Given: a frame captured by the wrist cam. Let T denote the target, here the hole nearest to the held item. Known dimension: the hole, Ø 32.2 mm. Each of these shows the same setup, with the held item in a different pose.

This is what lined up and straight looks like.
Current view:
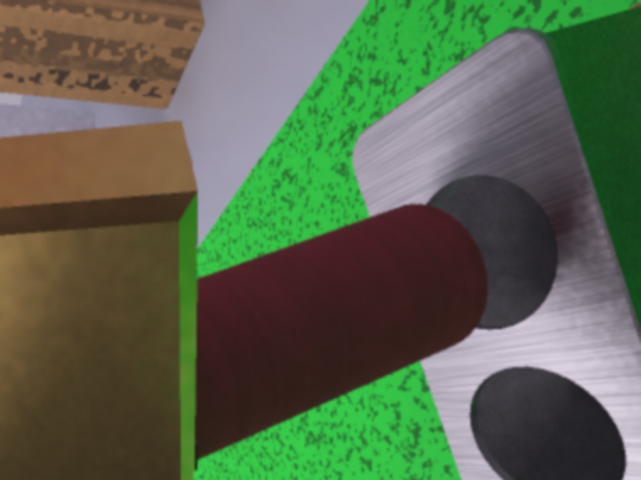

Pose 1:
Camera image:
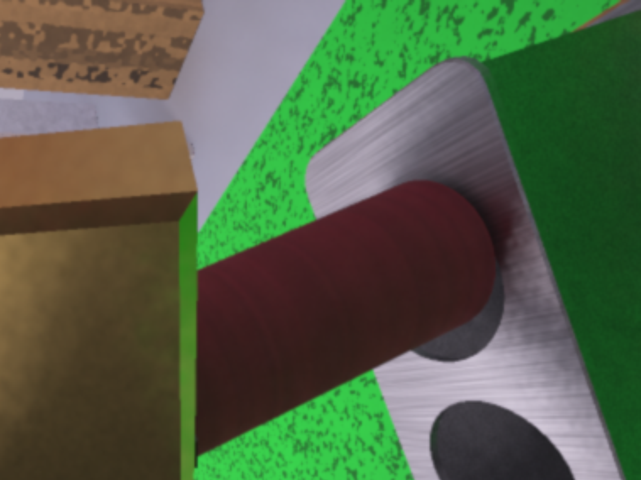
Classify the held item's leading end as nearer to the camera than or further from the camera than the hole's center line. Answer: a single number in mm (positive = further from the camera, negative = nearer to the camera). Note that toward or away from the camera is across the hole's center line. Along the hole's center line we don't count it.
-2.9

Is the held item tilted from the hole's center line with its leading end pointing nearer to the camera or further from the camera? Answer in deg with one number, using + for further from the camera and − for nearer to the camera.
-2

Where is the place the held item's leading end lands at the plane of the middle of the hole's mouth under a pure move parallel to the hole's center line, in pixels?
(427, 256)

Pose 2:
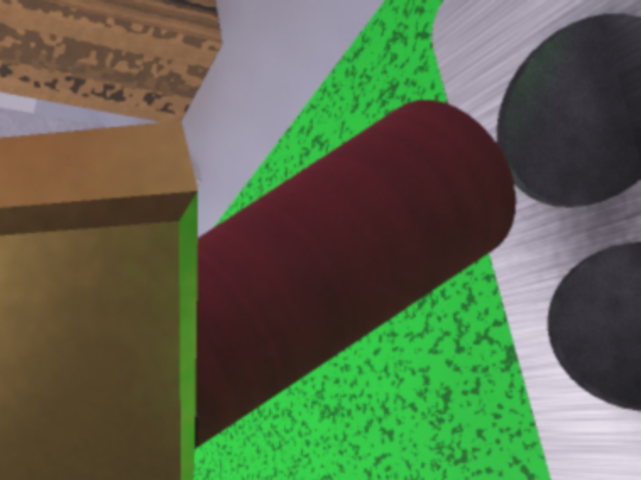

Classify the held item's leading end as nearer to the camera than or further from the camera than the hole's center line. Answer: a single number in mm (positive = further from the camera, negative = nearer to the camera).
2.3

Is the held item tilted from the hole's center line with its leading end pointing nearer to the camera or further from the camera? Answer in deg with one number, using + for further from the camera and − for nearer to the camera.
-9

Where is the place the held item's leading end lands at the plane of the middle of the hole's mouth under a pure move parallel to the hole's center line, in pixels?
(566, 152)

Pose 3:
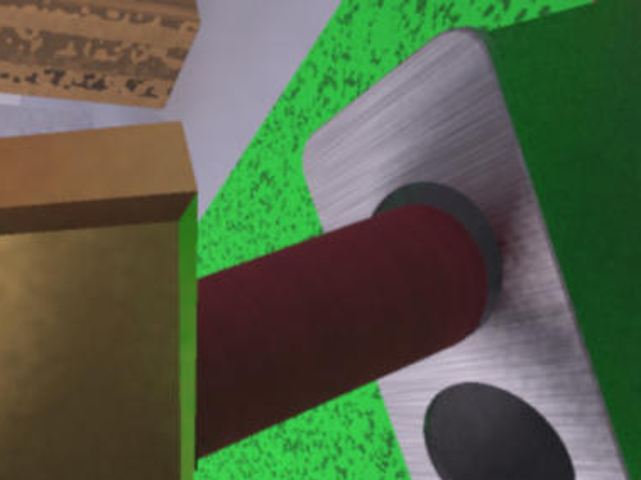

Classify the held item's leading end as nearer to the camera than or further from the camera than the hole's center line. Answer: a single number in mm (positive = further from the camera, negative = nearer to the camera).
2.1

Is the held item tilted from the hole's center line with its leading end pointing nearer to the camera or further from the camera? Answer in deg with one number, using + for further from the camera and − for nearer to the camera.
0

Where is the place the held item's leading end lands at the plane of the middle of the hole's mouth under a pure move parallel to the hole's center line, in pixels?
(420, 278)

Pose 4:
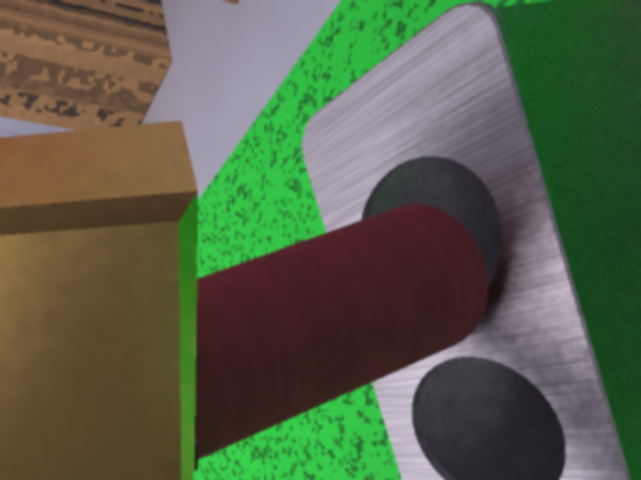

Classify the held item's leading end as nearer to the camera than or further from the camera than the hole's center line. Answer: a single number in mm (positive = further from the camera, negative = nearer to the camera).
0.0

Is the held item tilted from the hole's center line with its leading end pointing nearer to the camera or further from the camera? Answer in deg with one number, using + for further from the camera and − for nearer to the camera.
-5

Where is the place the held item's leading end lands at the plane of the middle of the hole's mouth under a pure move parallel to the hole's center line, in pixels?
(431, 274)

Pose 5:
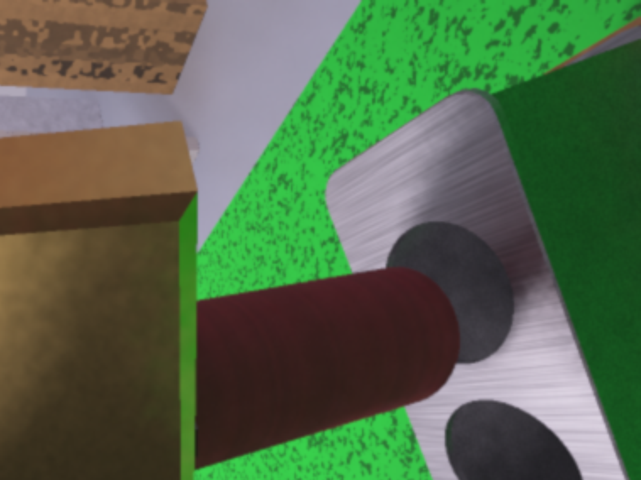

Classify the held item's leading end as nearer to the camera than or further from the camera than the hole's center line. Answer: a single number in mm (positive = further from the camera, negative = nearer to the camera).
3.4

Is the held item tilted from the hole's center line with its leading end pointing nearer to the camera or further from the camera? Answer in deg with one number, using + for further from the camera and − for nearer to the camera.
11

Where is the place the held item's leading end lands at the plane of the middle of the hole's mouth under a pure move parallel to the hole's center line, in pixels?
(439, 315)

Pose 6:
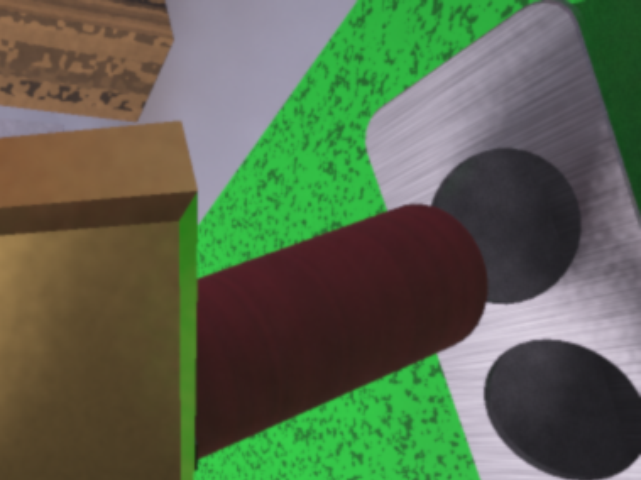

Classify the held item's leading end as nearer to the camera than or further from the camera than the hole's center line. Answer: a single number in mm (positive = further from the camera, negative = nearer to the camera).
1.7

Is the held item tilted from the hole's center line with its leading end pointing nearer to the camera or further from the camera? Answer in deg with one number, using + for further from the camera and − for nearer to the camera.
-3

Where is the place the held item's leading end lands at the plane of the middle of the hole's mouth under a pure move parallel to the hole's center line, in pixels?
(494, 248)

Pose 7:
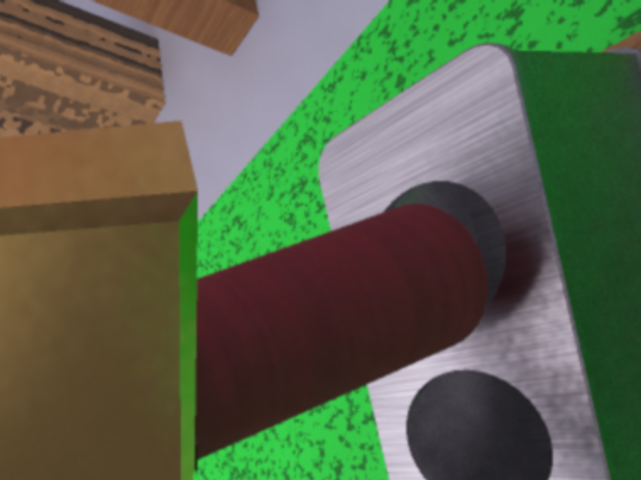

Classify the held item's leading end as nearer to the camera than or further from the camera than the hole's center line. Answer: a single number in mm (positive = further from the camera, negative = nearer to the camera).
-5.9

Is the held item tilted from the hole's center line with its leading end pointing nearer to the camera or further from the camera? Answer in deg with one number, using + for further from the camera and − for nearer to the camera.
-7

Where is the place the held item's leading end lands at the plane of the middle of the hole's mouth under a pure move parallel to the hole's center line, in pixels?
(457, 271)
